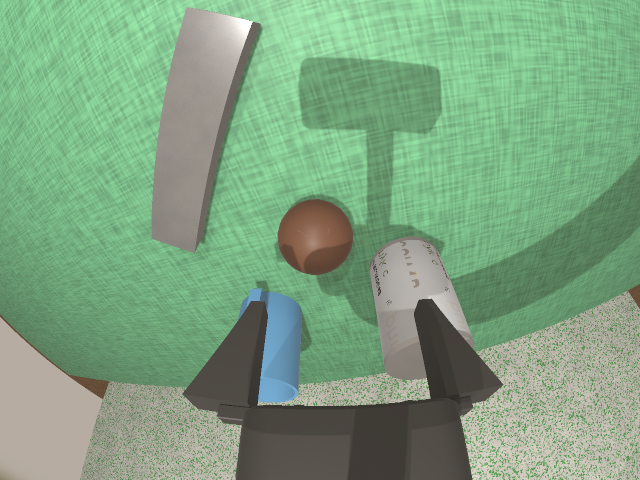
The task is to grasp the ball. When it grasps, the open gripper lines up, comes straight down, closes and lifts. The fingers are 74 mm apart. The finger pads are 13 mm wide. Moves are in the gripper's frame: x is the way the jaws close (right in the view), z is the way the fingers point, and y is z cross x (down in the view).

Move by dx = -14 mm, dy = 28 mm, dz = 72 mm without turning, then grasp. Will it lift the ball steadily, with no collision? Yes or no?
No

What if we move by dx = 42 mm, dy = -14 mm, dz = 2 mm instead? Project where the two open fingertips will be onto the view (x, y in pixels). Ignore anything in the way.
(355, 285) and (495, 279)

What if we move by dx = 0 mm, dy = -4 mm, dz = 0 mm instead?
(265, 303) and (418, 301)
